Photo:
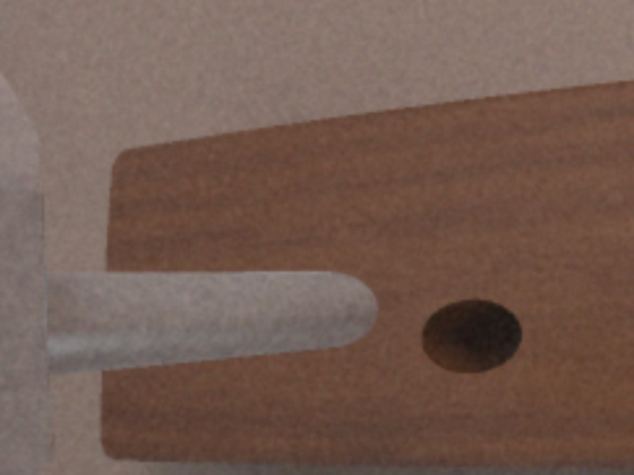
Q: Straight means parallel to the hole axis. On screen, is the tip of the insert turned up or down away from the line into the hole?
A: up
